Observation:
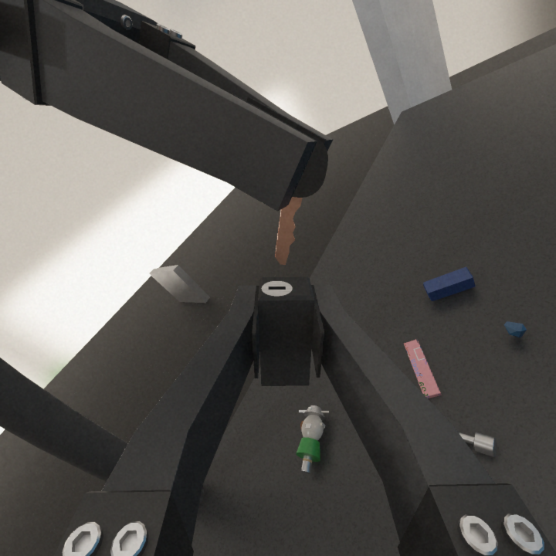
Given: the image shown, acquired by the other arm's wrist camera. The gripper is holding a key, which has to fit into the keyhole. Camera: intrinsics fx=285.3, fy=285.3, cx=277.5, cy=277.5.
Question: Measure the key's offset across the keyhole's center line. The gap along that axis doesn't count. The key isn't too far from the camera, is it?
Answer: Yes, it is.
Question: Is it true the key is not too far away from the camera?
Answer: No
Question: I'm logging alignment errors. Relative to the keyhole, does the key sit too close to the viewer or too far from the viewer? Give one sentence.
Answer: It sits too far from the viewer.
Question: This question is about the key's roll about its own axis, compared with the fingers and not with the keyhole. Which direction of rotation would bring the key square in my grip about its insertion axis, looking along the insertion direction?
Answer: Clockwise
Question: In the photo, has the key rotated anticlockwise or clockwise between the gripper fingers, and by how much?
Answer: It has rotated 26° anticlockwise between the fingers.
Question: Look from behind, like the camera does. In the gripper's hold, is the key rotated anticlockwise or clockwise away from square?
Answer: It's rotated anticlockwise by 26 degrees.
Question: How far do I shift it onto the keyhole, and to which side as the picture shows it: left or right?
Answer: 2.5 mm to the left
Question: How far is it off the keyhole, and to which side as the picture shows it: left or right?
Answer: 2.5 mm to the right
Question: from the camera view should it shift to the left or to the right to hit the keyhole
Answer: to the left
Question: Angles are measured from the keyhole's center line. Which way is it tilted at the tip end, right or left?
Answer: left
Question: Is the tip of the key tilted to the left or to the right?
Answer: The tip is tilted to the left.
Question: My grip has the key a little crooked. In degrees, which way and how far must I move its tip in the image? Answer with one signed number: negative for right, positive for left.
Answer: -7°
